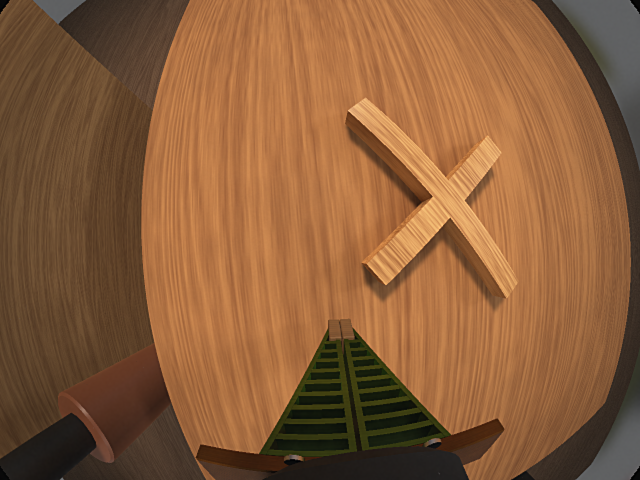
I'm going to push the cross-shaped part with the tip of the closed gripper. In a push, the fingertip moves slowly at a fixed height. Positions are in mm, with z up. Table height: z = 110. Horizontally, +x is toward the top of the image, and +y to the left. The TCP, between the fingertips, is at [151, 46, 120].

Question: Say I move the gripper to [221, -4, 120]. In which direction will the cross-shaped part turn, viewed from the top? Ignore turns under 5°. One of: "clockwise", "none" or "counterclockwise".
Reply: clockwise

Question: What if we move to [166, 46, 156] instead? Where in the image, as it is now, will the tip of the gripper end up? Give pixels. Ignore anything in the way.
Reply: [347, 326]
